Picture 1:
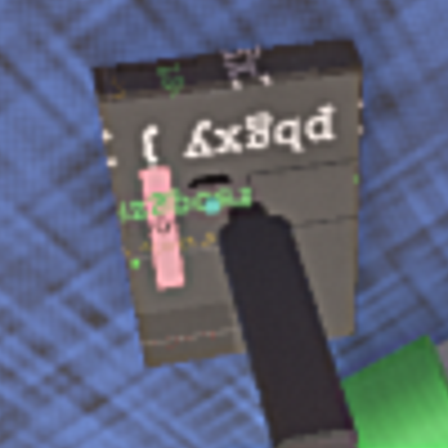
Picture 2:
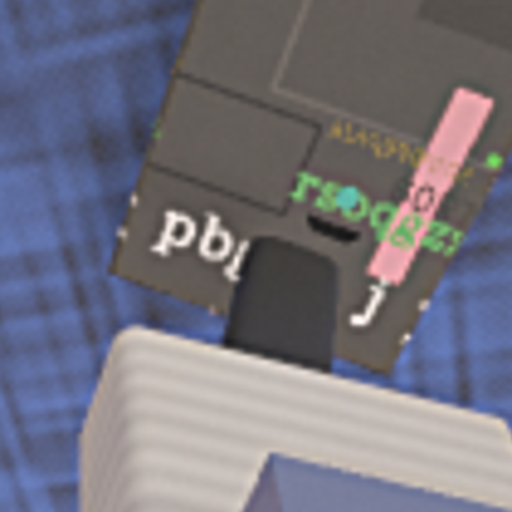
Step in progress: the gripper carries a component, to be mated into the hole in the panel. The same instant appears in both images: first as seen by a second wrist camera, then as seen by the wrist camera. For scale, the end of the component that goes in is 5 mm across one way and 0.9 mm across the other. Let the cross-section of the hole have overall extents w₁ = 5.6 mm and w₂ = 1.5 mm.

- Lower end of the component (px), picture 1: x=245, y=206
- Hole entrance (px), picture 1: x=209, y=180
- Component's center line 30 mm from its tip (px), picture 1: x=300, y=392
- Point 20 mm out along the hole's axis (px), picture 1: x=240, y=287
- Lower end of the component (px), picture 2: x=293, y=247
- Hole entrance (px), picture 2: x=331, y=230
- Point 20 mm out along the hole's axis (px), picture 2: x=317, y=333
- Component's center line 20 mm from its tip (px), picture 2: x=277, y=345
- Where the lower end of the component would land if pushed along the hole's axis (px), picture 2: x=298, y=219
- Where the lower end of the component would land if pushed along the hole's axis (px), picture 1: x=236, y=175

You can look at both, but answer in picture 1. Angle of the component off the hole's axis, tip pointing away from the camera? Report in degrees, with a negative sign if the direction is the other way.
-3

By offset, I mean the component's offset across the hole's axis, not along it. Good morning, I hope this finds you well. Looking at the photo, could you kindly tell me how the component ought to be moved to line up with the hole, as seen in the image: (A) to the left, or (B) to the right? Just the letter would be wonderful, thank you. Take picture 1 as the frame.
A

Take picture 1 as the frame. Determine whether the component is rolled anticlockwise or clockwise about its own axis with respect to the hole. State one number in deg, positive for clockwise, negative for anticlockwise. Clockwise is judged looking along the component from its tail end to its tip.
0
